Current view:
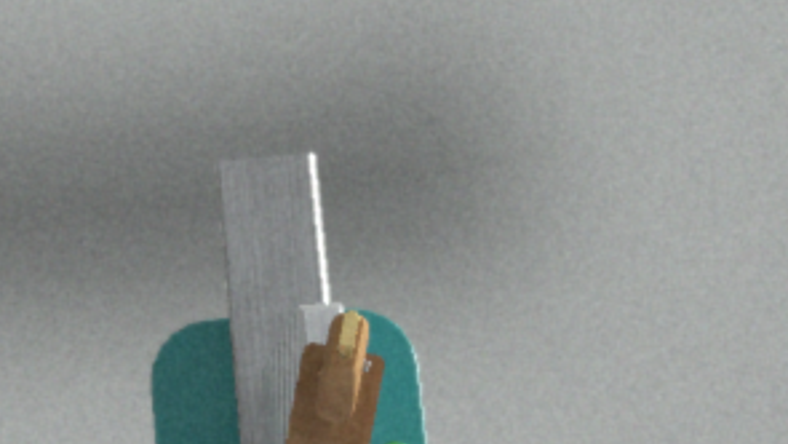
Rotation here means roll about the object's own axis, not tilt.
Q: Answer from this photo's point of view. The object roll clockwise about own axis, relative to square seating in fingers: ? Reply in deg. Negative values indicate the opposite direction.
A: 16
